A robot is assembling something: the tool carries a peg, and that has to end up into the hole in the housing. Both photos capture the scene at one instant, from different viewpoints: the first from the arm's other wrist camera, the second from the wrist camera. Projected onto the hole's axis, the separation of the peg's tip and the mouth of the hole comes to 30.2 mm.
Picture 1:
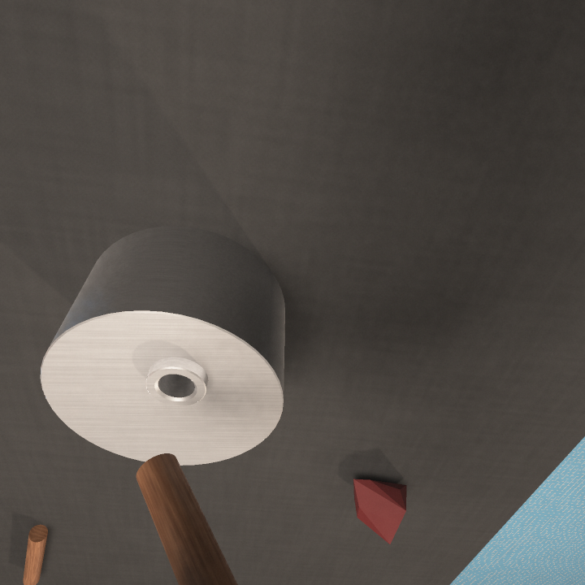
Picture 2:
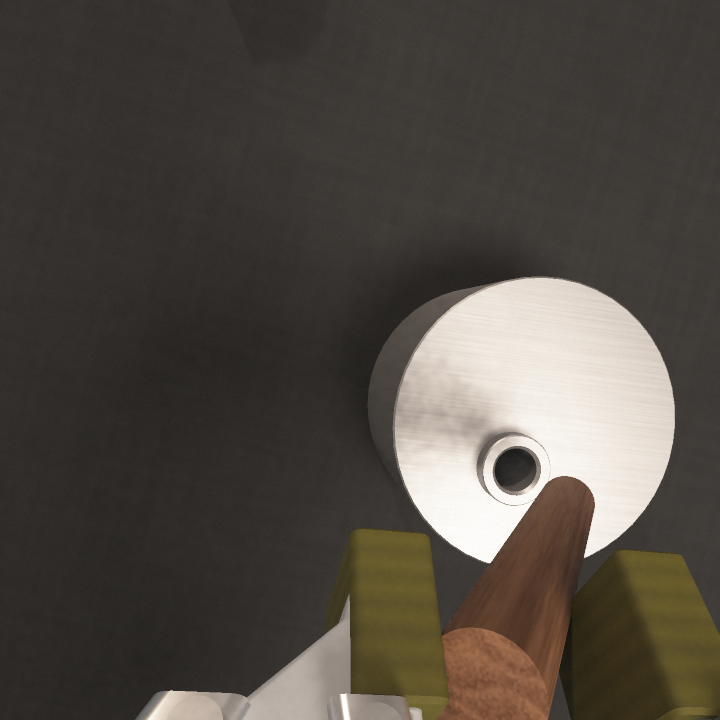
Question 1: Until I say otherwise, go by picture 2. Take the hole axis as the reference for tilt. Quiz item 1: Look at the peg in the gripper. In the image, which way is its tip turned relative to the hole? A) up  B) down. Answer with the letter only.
B

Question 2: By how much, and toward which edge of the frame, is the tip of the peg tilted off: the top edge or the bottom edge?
4° toward the bottom edge

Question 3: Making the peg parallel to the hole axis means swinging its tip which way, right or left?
Left

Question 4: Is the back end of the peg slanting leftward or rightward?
It slants leftward.
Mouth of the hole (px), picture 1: (175, 388)
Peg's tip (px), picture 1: (156, 468)
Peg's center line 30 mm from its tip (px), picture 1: (197, 560)
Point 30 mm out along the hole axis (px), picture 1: (156, 467)
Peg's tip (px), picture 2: (566, 502)
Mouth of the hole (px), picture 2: (516, 470)
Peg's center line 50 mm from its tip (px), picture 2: (537, 567)
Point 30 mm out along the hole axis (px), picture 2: (567, 502)
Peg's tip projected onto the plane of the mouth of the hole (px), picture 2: (516, 470)
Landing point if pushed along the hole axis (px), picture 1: (176, 388)
